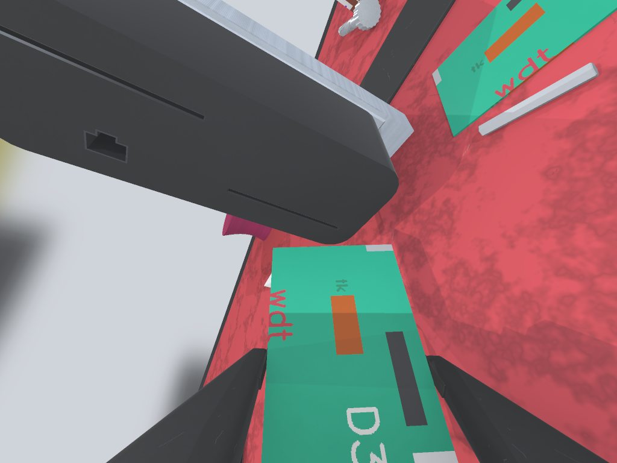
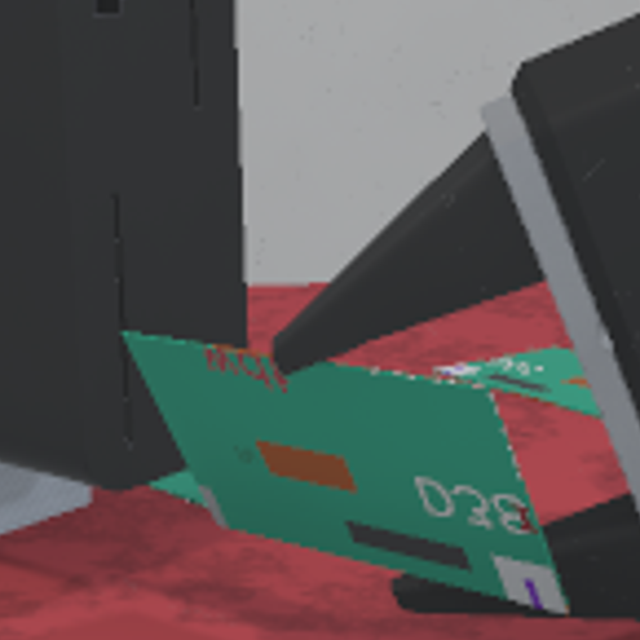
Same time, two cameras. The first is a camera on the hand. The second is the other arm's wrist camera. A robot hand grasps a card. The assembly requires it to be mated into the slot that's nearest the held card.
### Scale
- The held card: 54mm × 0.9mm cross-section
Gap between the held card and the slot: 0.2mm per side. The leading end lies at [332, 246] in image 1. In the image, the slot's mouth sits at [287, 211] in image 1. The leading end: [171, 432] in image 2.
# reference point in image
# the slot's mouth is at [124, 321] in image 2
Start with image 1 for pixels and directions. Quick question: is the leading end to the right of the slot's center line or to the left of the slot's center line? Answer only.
Right
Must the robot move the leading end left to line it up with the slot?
Yes
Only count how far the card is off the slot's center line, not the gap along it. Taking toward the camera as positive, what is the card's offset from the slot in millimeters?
-11.8 mm
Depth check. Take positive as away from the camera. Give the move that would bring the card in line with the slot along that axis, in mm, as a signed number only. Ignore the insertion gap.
-11.8
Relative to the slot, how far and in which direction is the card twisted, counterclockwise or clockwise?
It's twisted 29° counterclockwise.
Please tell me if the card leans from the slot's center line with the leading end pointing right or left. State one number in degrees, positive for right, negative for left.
0
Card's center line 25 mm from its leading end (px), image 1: [338, 296]
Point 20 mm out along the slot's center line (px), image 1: [287, 246]
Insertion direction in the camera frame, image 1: [-0.04, -0.76, 0.65]
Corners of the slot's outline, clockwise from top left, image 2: [115, 199], [120, 198], [132, 439], [128, 440]
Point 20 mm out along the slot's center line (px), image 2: [193, 331]
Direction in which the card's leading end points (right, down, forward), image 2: [-0.69, -0.11, 0.71]
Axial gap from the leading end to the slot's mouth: 12.4 mm
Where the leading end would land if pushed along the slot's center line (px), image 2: [130, 423]
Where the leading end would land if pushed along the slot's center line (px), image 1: [329, 225]
